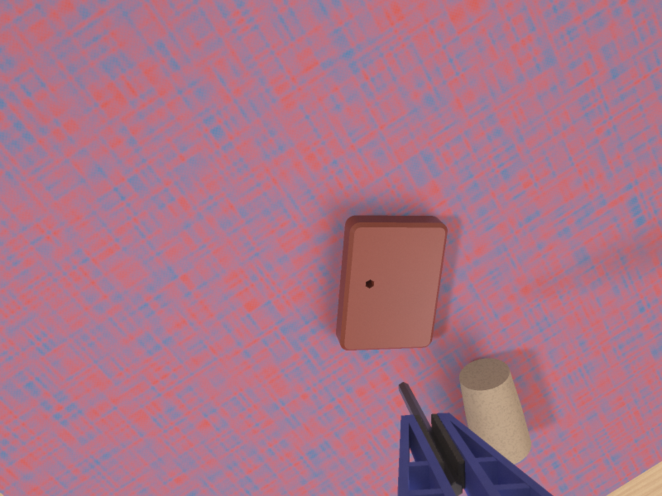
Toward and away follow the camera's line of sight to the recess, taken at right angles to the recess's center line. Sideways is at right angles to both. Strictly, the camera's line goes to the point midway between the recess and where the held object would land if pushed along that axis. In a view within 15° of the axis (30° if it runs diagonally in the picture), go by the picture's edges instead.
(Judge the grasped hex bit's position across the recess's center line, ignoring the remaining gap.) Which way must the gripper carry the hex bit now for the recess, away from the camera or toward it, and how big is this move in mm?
Toward the camera, 6 mm.
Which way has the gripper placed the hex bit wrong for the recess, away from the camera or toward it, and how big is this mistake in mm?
Away from the camera, 6 mm.
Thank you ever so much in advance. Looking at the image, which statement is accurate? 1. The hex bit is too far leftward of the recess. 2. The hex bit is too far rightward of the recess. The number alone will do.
1
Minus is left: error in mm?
-7 mm
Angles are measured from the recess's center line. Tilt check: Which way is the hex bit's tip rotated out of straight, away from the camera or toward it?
The tip is rotated 18° away from the camera.
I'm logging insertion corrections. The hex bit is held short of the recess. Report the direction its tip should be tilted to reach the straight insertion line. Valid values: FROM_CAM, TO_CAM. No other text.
TO_CAM
